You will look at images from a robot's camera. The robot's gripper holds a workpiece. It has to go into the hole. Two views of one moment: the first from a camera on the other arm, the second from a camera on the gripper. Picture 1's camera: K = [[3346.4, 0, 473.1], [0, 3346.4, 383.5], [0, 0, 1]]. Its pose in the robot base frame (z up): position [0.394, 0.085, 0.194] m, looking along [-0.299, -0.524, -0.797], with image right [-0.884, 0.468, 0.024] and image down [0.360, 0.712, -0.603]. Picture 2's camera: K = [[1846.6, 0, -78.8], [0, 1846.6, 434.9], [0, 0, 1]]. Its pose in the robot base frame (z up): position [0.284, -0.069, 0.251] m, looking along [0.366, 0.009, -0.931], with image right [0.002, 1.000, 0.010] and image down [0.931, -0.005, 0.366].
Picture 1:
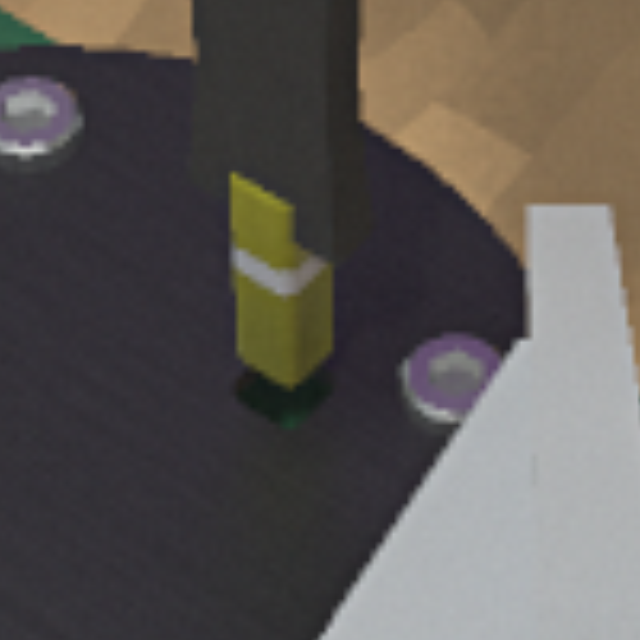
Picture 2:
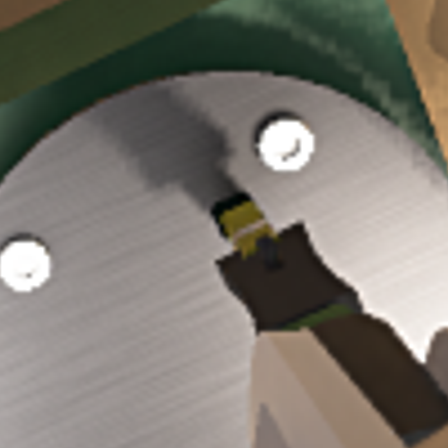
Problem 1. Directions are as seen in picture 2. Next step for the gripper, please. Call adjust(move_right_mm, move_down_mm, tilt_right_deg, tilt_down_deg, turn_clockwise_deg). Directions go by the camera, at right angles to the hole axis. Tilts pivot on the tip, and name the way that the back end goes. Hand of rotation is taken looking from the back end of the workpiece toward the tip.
adjust(-0.3, 0.1, 0, 0, 1)

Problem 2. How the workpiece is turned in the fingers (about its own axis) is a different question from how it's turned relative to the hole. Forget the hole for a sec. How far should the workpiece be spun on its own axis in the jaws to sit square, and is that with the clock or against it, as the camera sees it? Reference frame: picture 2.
25 degrees with the clock

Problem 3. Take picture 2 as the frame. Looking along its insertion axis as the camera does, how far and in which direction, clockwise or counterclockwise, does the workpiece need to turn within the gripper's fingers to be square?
It needs to turn 25° clockwise in the fingers.
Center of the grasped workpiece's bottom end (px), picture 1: (286, 350)
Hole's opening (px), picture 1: (284, 386)
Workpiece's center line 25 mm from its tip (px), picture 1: (276, 70)
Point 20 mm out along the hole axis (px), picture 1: (277, 174)
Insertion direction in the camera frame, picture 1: [-0.02, 0.60, 0.80]
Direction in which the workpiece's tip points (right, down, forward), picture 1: [-0.02, 0.60, 0.80]
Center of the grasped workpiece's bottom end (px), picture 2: (243, 223)
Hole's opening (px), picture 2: (236, 215)
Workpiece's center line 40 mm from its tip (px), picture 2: (311, 326)
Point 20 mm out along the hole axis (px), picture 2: (265, 261)
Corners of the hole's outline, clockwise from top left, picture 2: (208, 206), (248, 187), (263, 225), (224, 243)
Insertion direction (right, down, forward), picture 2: [-0.01, -0.37, 0.93]
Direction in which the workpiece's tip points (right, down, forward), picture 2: [-0.01, -0.37, 0.93]
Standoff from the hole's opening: 3.9 mm
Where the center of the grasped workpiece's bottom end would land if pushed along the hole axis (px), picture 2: (238, 215)
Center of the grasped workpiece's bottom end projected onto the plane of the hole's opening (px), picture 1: (287, 388)
